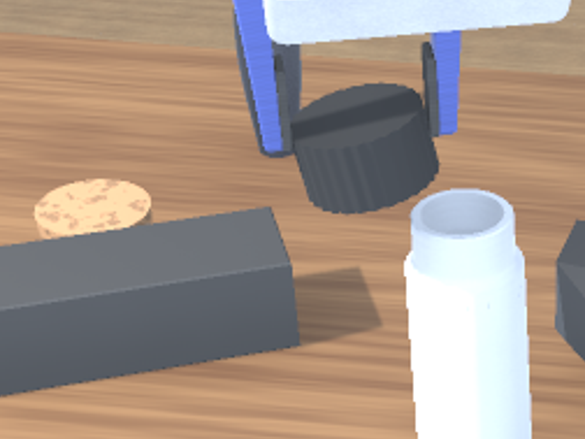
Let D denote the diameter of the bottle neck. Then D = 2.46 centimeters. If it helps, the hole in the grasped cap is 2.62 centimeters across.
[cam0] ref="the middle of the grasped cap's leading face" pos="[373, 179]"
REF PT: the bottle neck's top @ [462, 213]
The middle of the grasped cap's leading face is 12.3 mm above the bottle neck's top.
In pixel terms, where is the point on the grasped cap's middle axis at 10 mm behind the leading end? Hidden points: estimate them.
[362, 142]

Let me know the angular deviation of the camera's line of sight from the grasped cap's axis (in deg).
63

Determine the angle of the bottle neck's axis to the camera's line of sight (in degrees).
60

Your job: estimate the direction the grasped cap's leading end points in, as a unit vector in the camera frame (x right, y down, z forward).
[0.14, 0.82, 0.56]

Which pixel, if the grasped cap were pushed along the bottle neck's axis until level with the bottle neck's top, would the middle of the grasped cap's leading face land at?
[377, 224]

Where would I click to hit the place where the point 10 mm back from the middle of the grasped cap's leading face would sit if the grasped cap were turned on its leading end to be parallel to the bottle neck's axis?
[370, 141]

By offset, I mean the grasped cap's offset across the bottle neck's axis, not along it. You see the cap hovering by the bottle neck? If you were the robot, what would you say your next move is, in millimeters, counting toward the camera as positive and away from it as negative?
-2.9 mm

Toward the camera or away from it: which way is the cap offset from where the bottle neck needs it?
Toward

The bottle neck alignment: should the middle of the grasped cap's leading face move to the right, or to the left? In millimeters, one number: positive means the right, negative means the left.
20.0

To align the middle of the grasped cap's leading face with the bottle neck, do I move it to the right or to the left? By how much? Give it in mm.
20.0 mm right

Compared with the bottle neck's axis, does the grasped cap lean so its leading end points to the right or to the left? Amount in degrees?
10° right
